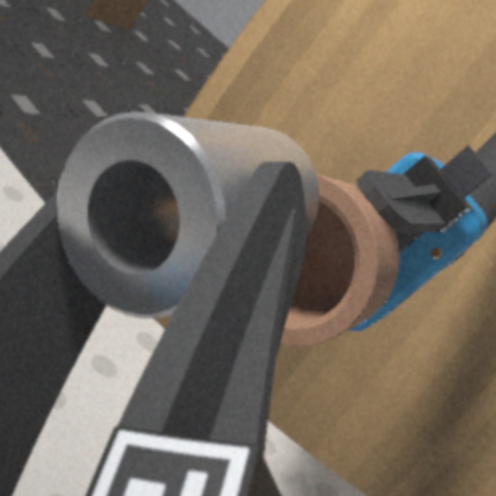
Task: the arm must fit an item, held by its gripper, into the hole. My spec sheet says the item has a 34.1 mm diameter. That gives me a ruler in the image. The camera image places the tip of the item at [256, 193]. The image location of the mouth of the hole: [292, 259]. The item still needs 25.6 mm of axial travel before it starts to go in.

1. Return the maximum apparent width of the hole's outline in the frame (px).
127

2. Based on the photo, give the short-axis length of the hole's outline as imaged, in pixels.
116

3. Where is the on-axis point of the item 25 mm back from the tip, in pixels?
[219, 200]

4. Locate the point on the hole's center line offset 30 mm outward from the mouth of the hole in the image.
[250, 263]

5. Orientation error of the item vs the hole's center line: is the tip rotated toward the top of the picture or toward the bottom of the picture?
Up

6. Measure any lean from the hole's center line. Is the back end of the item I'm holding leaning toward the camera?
Yes.

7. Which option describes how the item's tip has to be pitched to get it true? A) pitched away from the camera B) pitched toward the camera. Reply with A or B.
B

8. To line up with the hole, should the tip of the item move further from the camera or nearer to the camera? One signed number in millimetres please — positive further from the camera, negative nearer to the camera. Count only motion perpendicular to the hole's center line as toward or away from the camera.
-0.5
